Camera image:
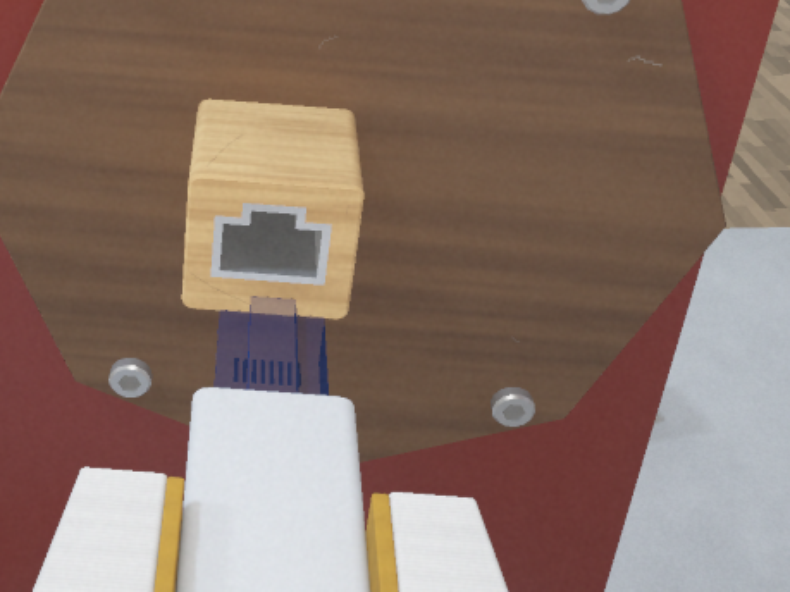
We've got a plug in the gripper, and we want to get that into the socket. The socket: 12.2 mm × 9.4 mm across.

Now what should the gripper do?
It's lined up and straight, so guide it straight in.
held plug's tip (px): (269, 334)
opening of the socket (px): (270, 250)
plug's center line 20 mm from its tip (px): (269, 482)
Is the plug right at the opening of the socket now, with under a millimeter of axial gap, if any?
no
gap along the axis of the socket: 14.7 mm
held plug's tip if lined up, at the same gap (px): (269, 334)
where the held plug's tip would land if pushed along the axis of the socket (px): (270, 251)
